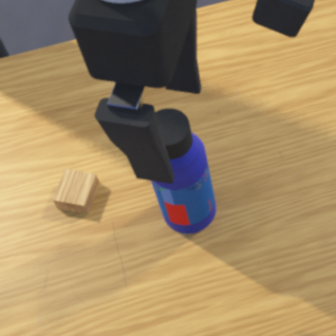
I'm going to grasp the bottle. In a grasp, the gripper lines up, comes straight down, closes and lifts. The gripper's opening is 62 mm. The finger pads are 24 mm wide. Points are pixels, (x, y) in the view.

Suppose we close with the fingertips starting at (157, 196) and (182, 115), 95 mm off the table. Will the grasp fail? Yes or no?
No
